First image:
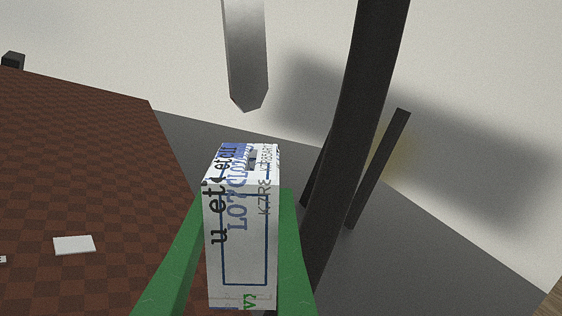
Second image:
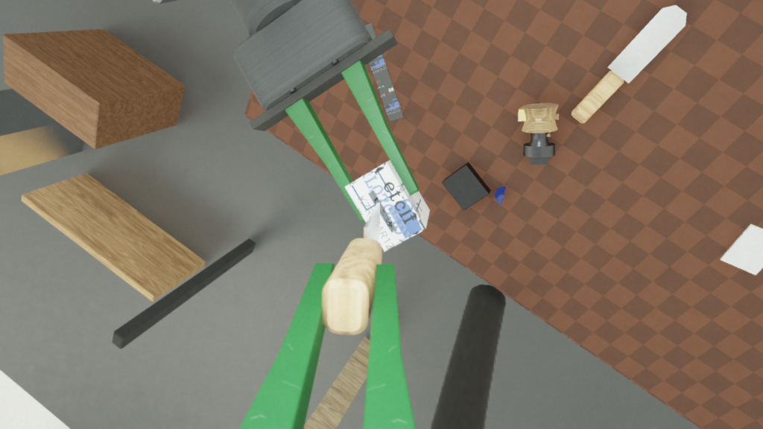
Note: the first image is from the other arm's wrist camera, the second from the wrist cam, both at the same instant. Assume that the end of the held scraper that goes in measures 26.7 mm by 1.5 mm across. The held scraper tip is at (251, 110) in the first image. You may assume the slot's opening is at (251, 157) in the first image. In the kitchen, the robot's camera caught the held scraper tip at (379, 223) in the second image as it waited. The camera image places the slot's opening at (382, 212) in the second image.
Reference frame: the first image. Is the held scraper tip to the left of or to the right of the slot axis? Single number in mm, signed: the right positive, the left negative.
0.3

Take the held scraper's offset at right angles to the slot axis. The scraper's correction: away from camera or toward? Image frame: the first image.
Toward the camera.

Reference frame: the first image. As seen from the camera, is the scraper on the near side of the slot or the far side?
far

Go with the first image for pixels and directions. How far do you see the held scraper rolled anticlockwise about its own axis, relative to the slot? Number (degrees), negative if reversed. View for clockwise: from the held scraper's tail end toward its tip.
-32

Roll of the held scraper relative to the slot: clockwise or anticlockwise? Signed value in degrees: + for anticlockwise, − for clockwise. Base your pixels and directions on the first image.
-32

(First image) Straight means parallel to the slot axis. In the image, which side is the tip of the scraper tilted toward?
Right

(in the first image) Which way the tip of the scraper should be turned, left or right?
It should be turned to the left.

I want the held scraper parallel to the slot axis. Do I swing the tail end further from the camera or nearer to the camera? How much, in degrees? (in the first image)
nearer, 2°

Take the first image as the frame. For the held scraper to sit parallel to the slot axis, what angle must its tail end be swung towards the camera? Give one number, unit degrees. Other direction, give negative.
2
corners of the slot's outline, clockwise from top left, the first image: (249, 147), (257, 147), (253, 170), (243, 169)
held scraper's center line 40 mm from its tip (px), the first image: (244, 15)
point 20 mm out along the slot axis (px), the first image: (251, 116)
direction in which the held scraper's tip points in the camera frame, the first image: [0.04, 0.94, 0.34]
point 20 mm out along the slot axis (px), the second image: (377, 218)
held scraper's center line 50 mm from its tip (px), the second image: (370, 244)
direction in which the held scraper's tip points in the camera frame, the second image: [0.08, -0.18, 0.98]
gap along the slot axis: 22.1 mm
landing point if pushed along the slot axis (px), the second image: (384, 215)
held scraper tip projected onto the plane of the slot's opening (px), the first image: (252, 155)
